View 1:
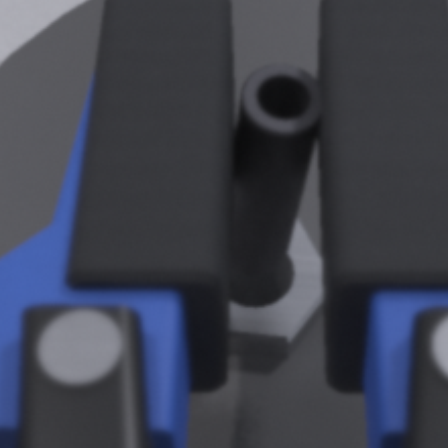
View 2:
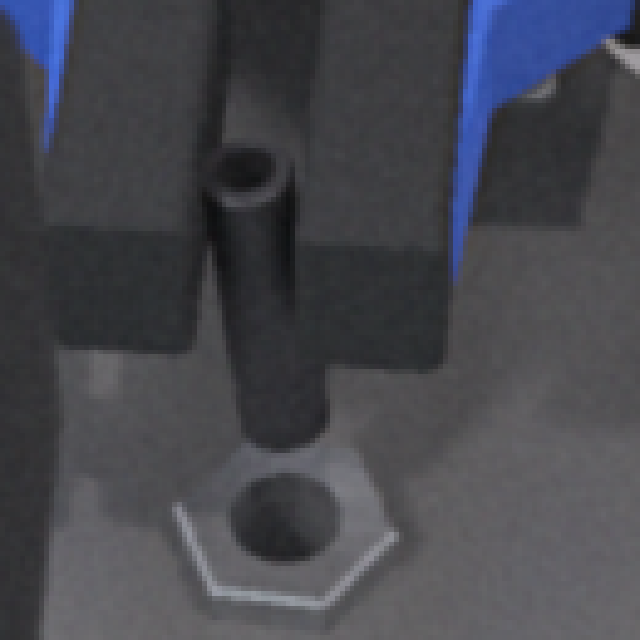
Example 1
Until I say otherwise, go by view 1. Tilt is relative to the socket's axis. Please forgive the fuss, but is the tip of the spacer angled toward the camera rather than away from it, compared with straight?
No

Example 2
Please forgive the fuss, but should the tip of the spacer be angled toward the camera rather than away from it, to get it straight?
Yes

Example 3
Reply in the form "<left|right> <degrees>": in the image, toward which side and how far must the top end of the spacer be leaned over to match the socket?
left 4

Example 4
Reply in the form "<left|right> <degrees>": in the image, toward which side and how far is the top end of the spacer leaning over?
right 4

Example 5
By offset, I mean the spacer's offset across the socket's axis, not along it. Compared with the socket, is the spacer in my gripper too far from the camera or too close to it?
It's too close to the camera.

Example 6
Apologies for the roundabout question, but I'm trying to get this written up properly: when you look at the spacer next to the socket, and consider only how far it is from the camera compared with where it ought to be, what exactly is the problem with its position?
It's too close to the camera

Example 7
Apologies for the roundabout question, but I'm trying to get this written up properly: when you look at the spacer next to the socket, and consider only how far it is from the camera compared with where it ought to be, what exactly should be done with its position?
Move it farther from the camera
